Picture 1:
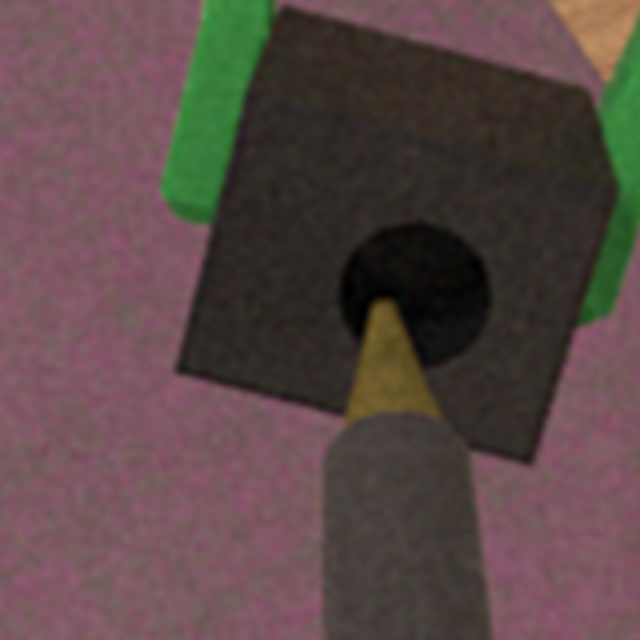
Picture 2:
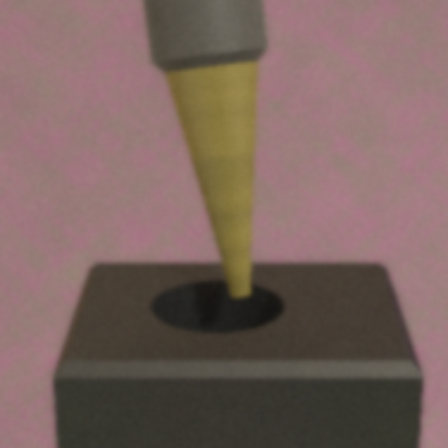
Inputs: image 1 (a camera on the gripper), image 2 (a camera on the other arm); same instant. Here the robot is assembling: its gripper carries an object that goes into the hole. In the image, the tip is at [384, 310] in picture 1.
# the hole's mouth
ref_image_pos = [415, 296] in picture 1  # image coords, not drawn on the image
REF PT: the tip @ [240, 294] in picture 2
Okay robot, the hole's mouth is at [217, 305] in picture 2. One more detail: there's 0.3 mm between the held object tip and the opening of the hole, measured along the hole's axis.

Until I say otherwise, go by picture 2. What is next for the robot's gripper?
Tilt the object's tail end 7 deg right and 12 deg closer to the camera, pivoting on its tip. Move the object 2 mm left and 2 mm closer to the camera. Then slide it straight in.
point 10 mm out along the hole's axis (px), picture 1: [412, 340]
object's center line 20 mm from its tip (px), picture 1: [396, 469]
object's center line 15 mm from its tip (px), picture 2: [218, 120]
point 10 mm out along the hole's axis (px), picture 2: [217, 193]
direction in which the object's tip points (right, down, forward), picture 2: [0.13, 0.99, 0.11]
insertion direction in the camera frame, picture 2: [0.00, 0.95, 0.32]
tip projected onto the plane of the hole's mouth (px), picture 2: [240, 298]
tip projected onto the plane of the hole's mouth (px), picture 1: [384, 309]
